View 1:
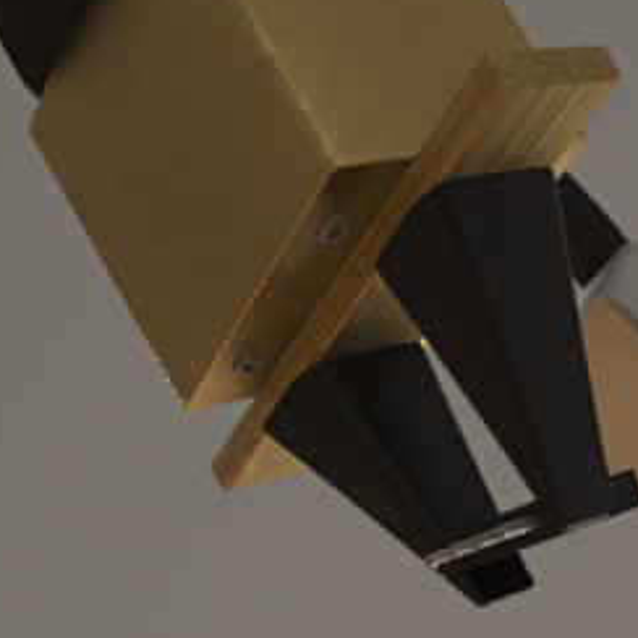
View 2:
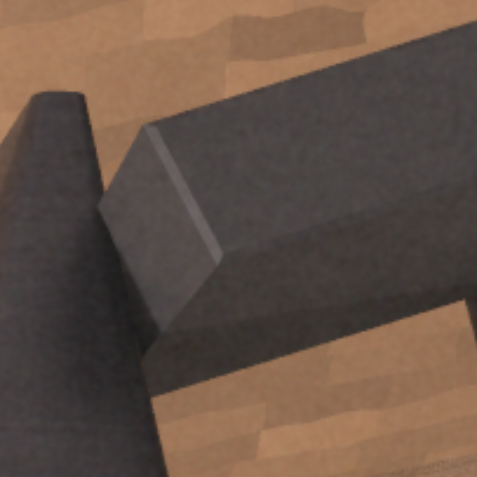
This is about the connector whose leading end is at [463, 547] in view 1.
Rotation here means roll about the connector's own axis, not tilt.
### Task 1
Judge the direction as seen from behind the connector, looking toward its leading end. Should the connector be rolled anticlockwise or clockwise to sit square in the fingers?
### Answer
Clockwise

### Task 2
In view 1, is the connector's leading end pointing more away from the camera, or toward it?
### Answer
Toward

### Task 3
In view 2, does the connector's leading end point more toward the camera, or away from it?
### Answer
Away
